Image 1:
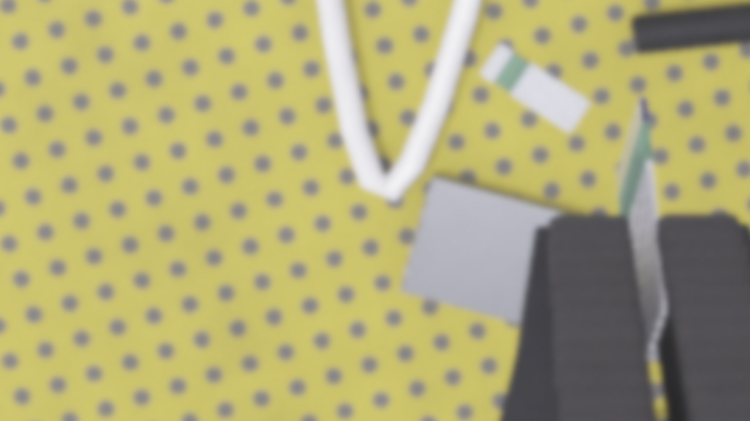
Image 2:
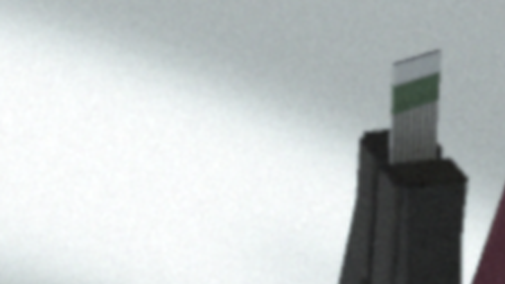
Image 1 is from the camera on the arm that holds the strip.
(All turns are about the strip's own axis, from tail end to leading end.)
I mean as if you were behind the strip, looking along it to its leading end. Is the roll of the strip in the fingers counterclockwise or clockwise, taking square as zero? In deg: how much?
12.7° clockwise
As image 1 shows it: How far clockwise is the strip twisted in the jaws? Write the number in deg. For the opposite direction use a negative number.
+12.7
